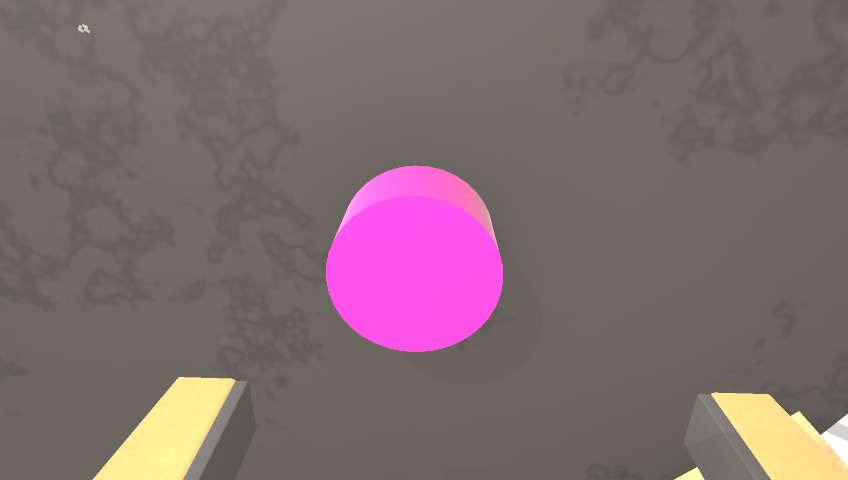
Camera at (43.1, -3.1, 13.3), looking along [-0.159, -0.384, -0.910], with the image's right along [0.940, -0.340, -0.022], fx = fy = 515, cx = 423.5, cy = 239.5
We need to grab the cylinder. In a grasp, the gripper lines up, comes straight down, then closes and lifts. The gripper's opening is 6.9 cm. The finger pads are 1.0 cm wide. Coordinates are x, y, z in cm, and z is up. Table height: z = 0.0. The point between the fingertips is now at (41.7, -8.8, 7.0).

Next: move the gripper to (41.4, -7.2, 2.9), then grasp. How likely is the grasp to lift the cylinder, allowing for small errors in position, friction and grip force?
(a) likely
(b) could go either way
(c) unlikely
c

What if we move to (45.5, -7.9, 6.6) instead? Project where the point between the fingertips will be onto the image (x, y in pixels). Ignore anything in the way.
(700, 281)

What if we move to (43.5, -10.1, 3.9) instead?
(558, 332)

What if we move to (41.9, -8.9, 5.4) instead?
(480, 351)

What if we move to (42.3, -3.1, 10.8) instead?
(269, 73)

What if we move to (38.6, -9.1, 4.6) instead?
(330, 375)

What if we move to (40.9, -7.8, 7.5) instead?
(398, 400)
